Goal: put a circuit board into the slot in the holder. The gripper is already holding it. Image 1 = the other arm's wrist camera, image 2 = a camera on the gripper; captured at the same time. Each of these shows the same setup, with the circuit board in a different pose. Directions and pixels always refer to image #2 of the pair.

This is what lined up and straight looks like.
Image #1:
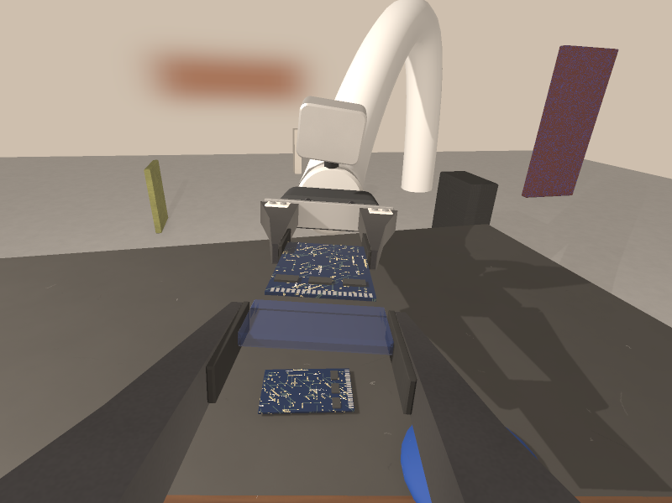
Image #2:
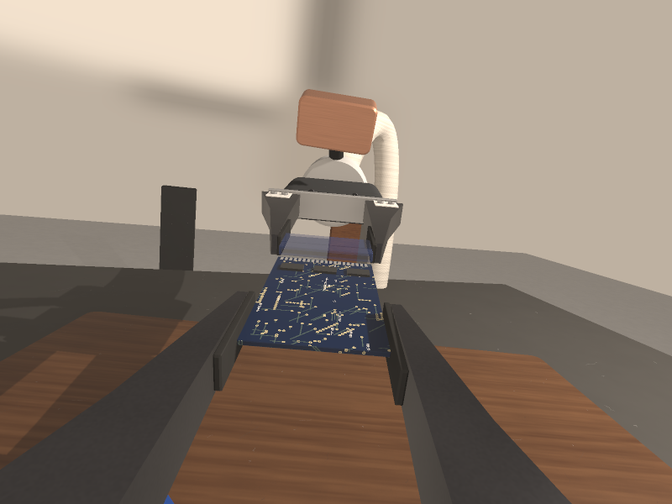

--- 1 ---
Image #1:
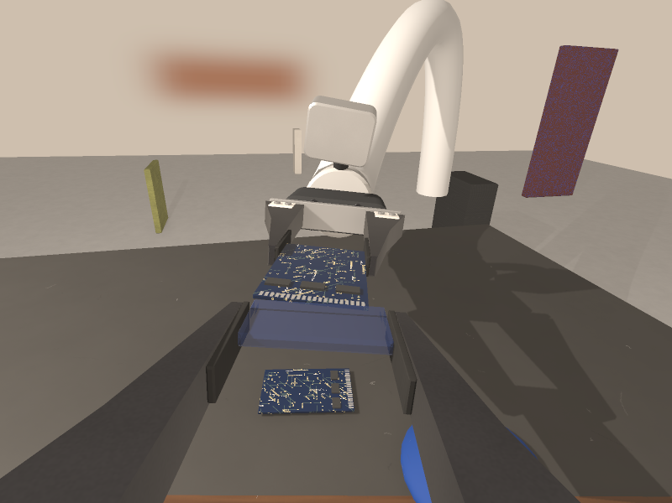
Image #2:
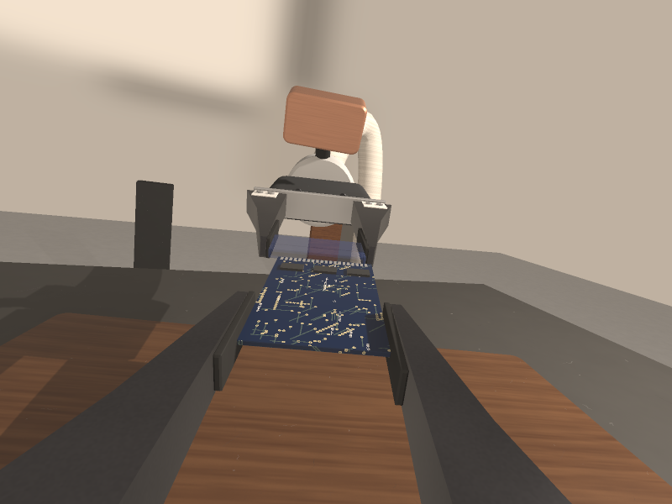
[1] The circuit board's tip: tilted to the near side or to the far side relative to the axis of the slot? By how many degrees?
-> 0 deg
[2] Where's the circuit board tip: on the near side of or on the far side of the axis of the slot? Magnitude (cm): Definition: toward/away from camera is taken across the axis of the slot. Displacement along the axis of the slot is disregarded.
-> 0.04 cm to the far side
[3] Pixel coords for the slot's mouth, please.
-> (317, 257)

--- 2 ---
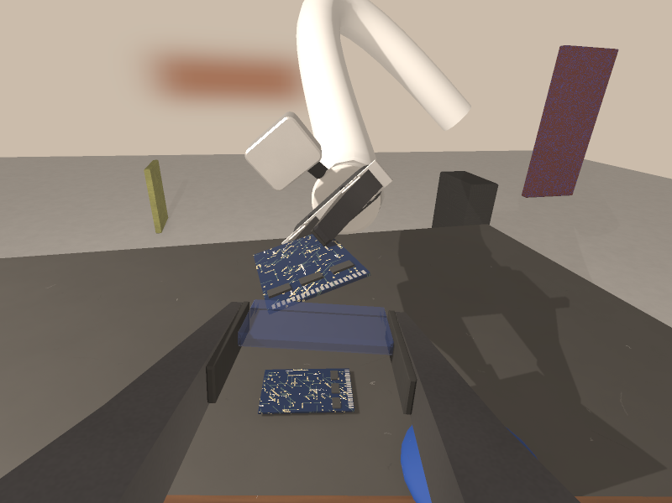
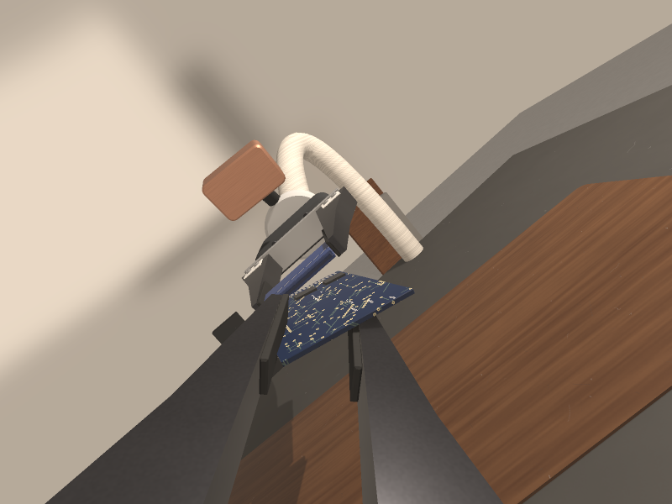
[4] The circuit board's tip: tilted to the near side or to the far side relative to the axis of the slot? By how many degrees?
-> 12 deg to the far side
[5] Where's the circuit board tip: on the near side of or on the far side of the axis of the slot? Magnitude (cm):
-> 0.01 cm to the near side
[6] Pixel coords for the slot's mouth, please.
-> (298, 283)

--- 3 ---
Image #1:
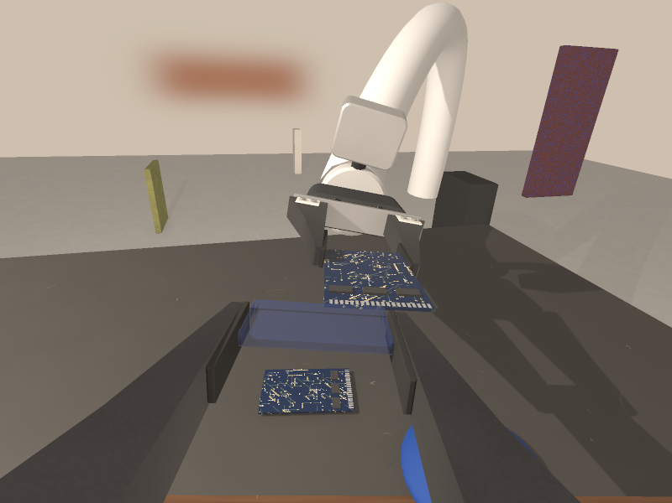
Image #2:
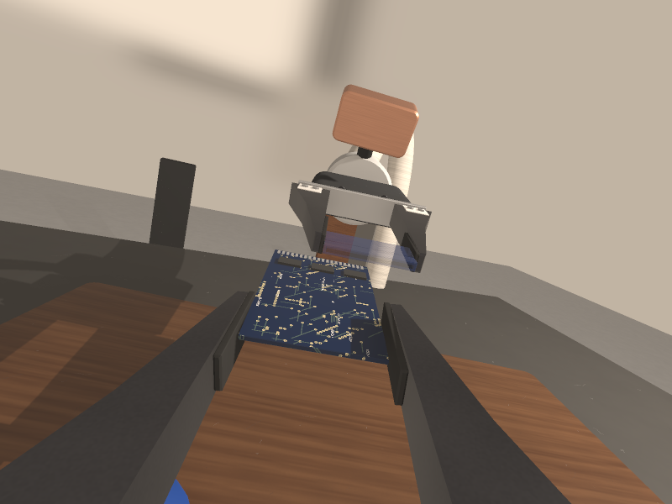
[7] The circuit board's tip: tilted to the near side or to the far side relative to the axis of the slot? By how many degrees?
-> 0 deg
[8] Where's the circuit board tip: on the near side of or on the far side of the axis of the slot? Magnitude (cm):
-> 0.31 cm to the near side
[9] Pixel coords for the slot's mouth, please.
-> (370, 258)

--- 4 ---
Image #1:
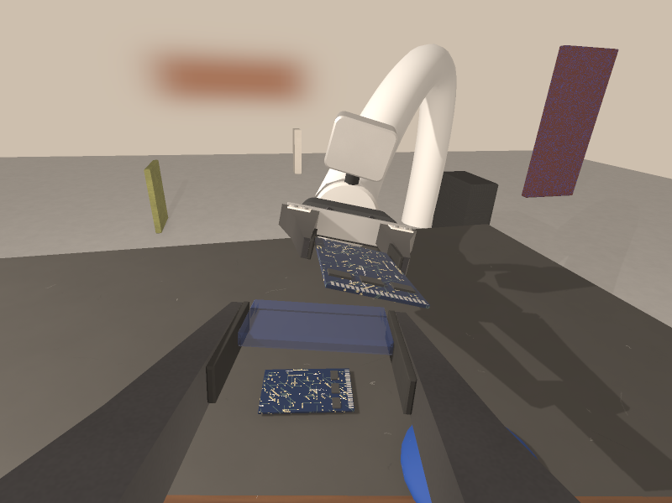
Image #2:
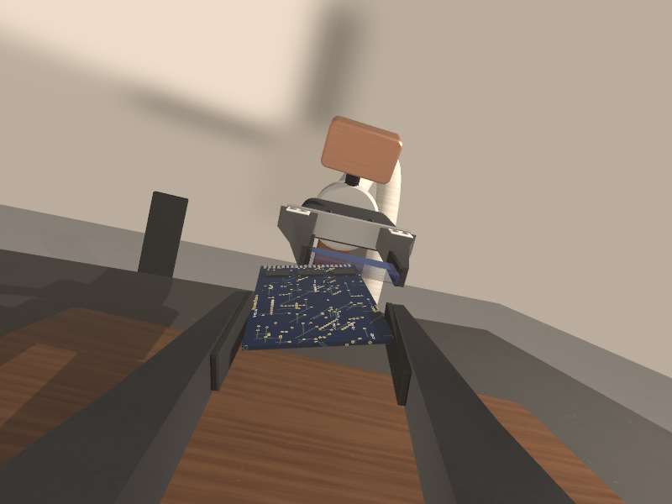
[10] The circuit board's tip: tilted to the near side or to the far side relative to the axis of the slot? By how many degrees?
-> 2 deg to the near side
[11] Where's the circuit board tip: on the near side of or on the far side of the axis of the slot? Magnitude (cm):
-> 0.53 cm to the near side
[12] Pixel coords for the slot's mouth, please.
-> (354, 271)

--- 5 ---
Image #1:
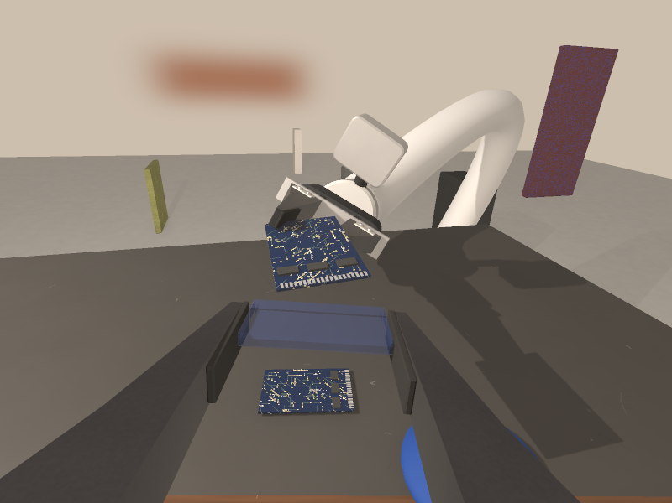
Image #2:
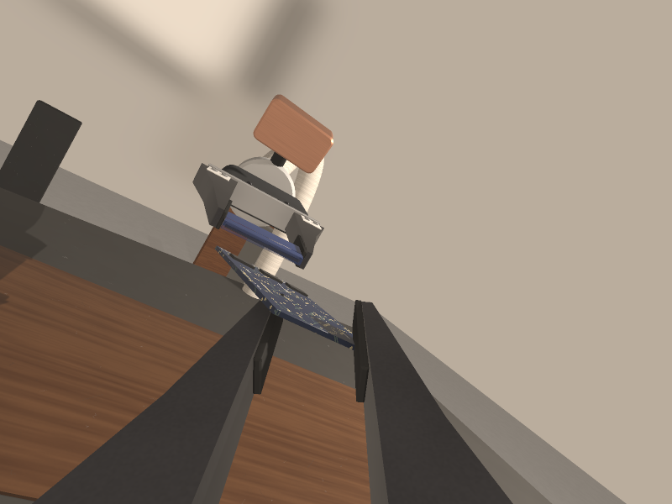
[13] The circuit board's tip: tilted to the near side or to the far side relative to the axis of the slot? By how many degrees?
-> 2 deg to the far side
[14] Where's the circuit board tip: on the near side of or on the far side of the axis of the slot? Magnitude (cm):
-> 0.23 cm to the far side
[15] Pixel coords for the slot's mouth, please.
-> (263, 244)
